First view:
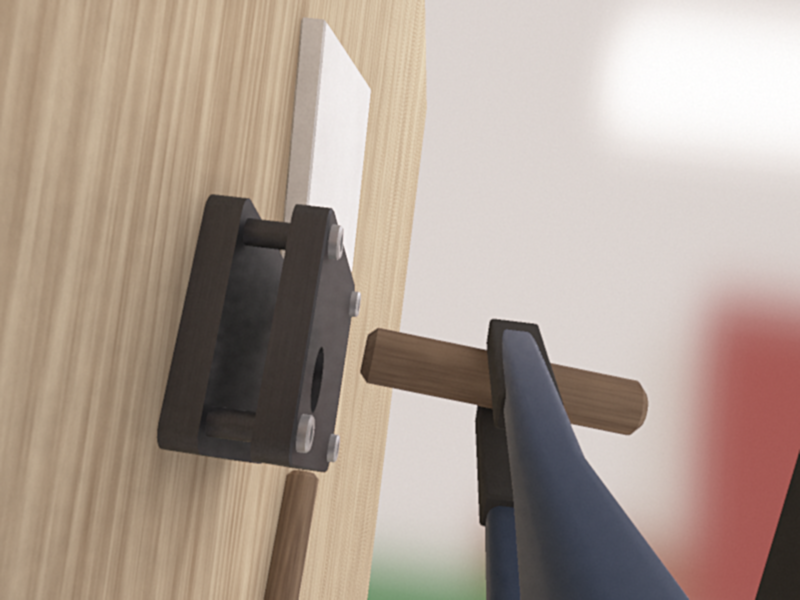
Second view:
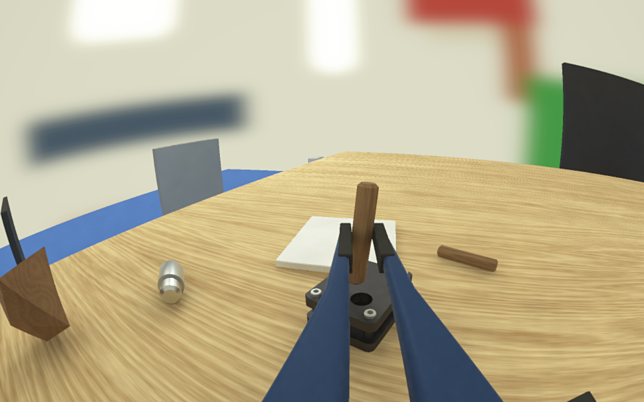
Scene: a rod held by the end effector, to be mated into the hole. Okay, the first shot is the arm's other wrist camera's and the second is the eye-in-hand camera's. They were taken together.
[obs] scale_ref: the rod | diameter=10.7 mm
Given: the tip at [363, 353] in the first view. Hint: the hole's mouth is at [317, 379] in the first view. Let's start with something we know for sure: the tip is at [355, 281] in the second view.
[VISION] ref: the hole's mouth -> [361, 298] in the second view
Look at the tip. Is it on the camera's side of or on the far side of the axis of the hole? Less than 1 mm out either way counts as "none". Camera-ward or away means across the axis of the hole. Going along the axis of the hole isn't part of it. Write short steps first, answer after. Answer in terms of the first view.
The first view: tip at [363, 353], hole at [317, 379]
The second view: tip at [355, 281], hole at [361, 298]
Let g be the gap along the axis, d the offset away from the first view's camera, and s the offset downward in the first view
s ≈ -5.8 mm
In the first view it looks 7.9 mm out along the axis: 0.99 g + 0.15 d = 7.9
In the second view it looks 9.6 mm out along the axis: 0.79 g + 0.57 d - 0.2 s = 9.6
Solving: g = 7.3 mm, d = 4.7 mm
=> far side
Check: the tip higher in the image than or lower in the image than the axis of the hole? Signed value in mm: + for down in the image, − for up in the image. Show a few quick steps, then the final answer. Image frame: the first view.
Tip at [363, 353], hole at [317, 379]
Gap along the axis ≈ 7.3 mm
Pushed straight in, it lands at [325, 348]
Its miss has a component of 31.7 px up in the image
Scale that way ≈ 5.47 px/mm
Offset = 31.7 / 5.47 = 5.8 mm
=> -5.8
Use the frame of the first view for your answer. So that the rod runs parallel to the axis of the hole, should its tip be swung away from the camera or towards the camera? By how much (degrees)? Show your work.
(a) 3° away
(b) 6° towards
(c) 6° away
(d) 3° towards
If it were straight, the rod would be seen about 85° from end-on
It's seen about 91° from end-on
Its rear end leans 91 - 85 = 6° away from the camera, so its tip points towards the camera
=> c
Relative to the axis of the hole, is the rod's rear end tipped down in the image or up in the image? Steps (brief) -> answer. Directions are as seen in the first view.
Tip at [363, 353]
50 mm back along its center line: [621, 405]
If it were straight, that would be at [632, 386]
The difference has a component of 19.9 px down in the image
At about 5.37 px/mm, that's 19.9 / 5.37 = 3.7 mm
Its rear end leans asin(3.7 / 50) = 4° that way, so its tip points up in the image
=> down
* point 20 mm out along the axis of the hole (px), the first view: [427, 393]
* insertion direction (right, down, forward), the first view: [-0.99, -0.12, 0.05]
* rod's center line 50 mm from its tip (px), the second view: [367, 190]
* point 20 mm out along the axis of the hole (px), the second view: [363, 267]
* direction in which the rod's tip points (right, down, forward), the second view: [-0.08, 0.97, 0.23]
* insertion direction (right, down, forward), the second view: [0.03, 0.96, 0.29]
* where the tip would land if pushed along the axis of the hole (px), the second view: [354, 291]
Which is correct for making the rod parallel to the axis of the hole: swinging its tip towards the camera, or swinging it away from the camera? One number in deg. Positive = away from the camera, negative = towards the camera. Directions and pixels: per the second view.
4
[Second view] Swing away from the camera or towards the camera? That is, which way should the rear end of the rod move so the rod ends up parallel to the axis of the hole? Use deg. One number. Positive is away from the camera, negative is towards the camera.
-4
